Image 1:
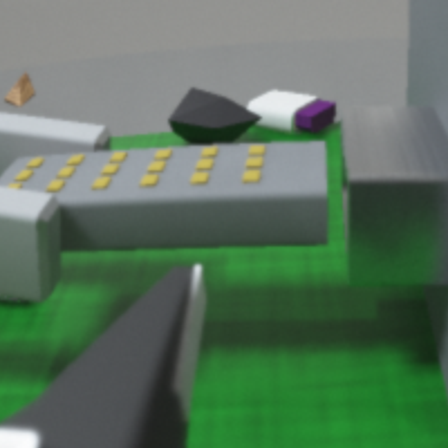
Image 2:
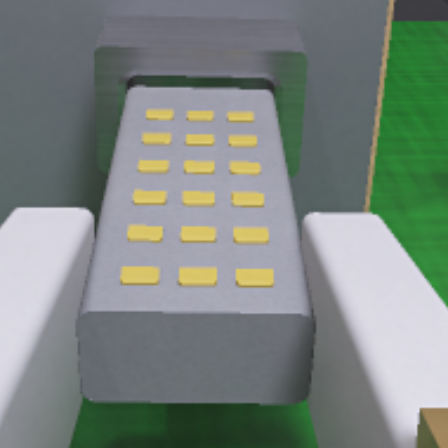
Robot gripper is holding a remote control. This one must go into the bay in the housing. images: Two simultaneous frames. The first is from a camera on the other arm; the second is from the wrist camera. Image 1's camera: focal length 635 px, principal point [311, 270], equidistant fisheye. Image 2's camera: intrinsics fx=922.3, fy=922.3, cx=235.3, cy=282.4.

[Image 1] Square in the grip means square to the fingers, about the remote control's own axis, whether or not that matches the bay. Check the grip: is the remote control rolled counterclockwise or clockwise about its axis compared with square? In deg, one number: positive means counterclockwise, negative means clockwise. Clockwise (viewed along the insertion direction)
0
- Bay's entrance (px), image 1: [344, 189]
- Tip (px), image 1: [326, 190]
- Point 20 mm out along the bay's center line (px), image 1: [261, 191]
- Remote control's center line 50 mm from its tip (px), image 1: [126, 197]
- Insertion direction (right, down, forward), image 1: [1.00, -0.02, -0.02]
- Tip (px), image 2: [200, 121]
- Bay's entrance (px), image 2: [200, 114]
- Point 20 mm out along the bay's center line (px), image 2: [199, 151]
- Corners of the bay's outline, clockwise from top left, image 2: [125, 77], [275, 80], [271, 150], [127, 147]
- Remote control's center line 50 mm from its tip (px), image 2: [198, 233]
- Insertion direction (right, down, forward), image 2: [-0.03, -0.51, 0.86]
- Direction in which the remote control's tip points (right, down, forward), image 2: [-0.03, -0.51, 0.86]
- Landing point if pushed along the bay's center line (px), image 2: [200, 114]
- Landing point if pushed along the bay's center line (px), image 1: [344, 189]
